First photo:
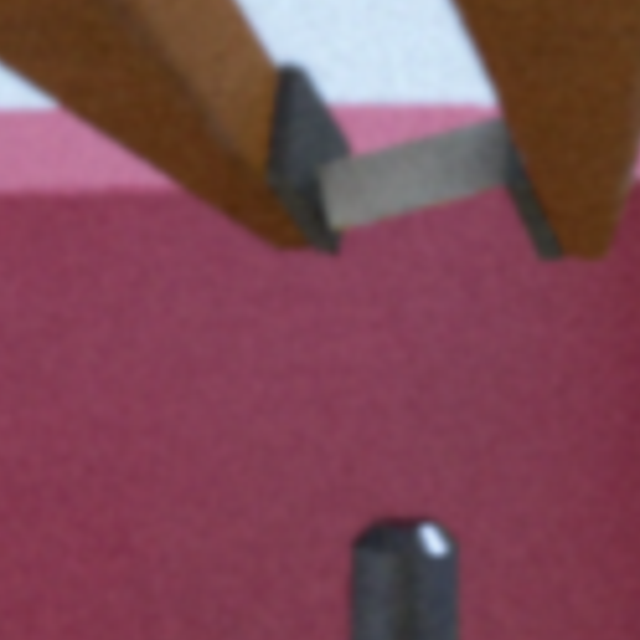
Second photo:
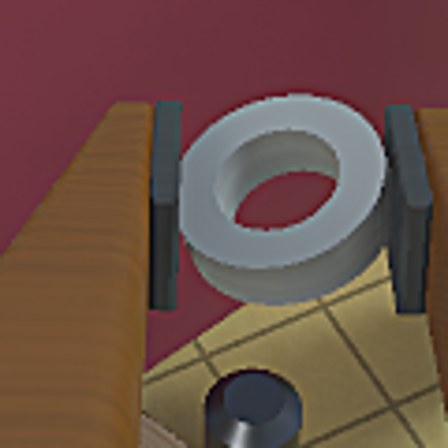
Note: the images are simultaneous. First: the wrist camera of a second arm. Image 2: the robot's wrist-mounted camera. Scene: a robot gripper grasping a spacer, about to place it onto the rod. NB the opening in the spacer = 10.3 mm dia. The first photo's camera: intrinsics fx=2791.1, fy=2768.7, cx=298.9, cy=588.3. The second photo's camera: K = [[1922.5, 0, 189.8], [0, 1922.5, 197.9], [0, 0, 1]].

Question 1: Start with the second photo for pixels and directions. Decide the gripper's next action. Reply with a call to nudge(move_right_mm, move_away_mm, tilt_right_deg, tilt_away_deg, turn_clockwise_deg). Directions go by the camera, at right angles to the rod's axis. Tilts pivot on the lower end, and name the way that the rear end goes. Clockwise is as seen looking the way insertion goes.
nudge(-2.3, 0.2, 16, 1, 0)
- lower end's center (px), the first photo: (435, 202)
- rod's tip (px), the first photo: (405, 522)
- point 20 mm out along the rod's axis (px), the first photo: (408, 288)
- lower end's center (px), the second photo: (292, 219)
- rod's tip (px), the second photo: (254, 398)
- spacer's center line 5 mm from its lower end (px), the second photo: (278, 182)
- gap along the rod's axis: 27.3 mm
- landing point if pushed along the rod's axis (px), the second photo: (278, 402)
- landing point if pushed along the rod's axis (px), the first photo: (430, 524)
